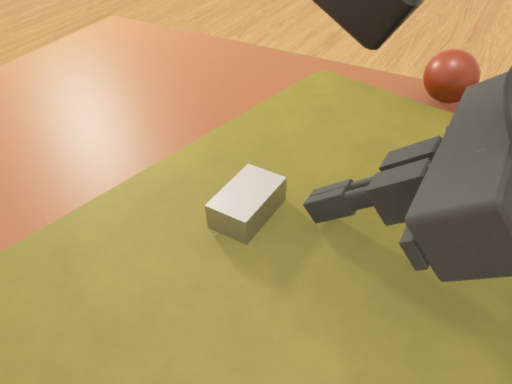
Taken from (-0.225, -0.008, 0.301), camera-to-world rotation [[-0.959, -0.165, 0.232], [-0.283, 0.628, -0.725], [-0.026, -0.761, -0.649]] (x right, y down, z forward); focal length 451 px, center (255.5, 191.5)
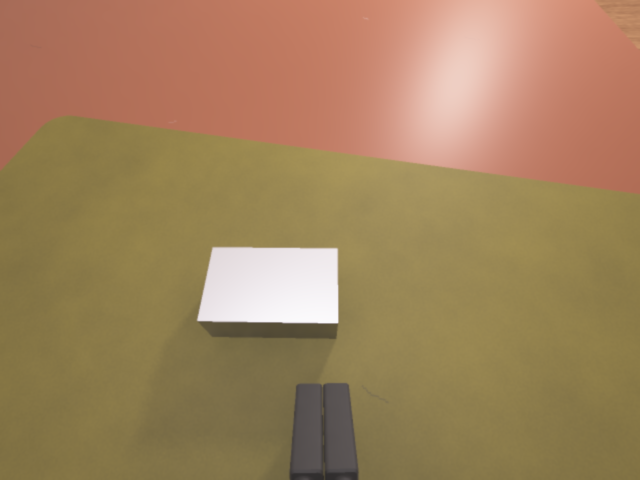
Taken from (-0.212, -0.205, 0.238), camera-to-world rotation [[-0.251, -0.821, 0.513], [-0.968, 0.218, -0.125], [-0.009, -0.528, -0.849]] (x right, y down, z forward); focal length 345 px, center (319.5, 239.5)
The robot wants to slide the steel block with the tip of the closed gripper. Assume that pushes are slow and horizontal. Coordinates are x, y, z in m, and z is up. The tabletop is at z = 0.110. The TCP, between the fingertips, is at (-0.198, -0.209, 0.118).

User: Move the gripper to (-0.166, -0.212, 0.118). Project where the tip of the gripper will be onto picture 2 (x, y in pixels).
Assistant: (309, 305)

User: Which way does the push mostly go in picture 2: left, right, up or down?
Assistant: up

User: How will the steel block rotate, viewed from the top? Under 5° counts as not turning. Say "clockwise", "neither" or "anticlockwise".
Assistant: anticlockwise

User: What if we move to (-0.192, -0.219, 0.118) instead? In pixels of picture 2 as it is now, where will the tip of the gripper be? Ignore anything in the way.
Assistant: (347, 373)

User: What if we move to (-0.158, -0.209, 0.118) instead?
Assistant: (295, 289)

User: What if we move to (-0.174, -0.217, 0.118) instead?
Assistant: (328, 323)

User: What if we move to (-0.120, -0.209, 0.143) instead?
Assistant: (268, 168)

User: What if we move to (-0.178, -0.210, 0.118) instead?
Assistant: (312, 339)

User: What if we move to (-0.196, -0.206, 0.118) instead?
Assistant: (311, 399)
